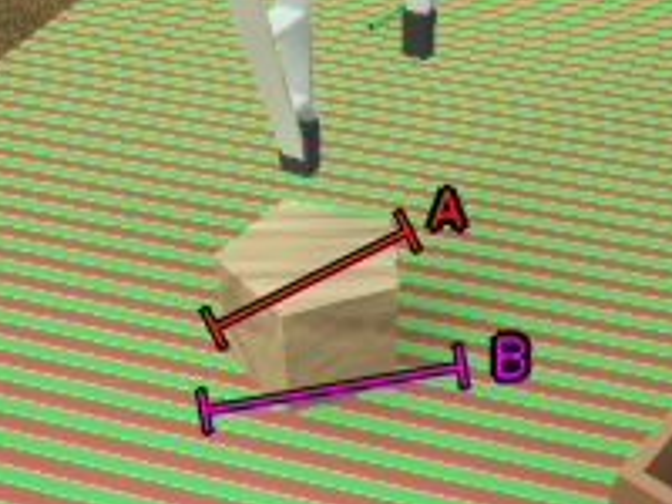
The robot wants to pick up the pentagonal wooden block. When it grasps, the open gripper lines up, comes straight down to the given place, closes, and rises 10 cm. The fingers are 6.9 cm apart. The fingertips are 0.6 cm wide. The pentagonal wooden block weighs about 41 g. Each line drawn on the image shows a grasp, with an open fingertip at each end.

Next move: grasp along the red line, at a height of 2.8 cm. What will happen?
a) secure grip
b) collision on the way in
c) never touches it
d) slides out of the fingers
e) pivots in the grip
a
